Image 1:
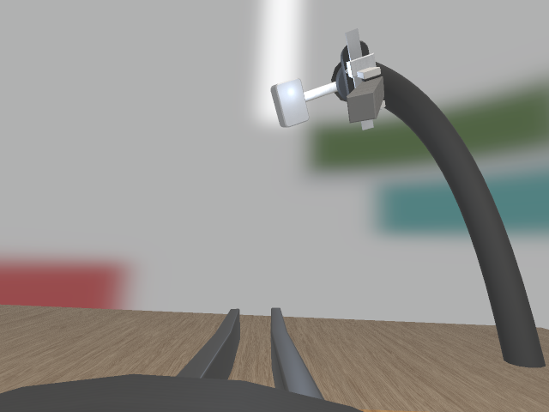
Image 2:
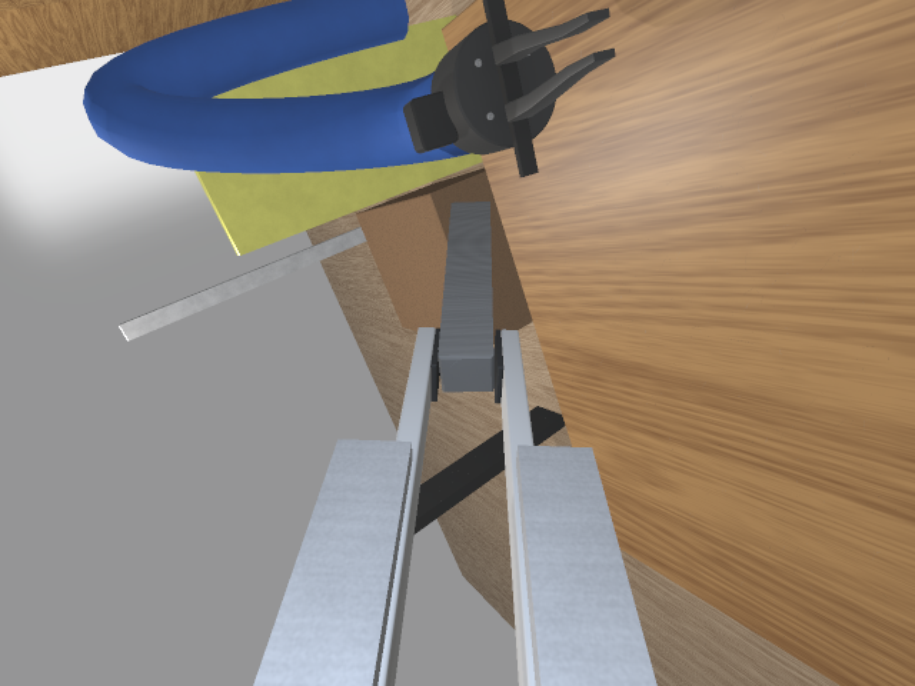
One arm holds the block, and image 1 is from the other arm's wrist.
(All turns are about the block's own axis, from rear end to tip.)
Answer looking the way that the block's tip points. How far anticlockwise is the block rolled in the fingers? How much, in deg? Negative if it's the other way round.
4
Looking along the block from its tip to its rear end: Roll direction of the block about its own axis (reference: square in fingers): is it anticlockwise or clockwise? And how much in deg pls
clockwise, 4 deg
